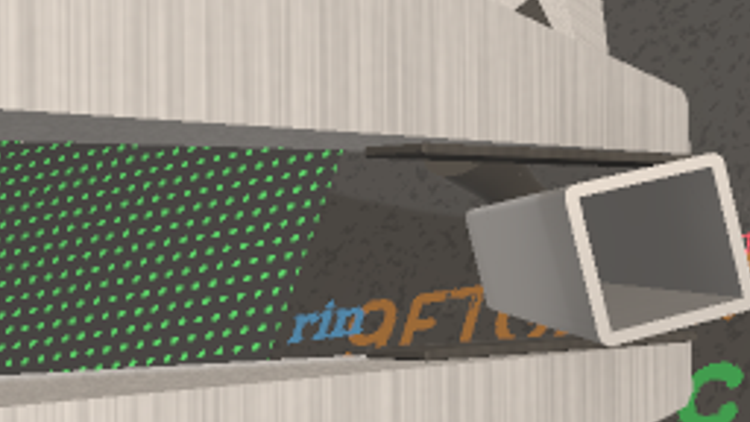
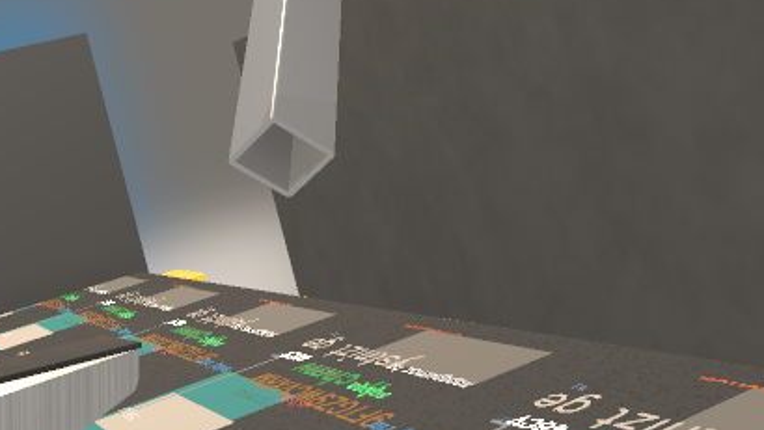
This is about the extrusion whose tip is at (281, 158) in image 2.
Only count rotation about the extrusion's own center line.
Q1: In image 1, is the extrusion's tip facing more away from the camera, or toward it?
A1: Away
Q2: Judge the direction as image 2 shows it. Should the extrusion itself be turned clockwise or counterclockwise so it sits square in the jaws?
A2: Counterclockwise
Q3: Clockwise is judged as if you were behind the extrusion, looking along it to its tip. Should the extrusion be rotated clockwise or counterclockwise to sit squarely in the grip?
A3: Clockwise
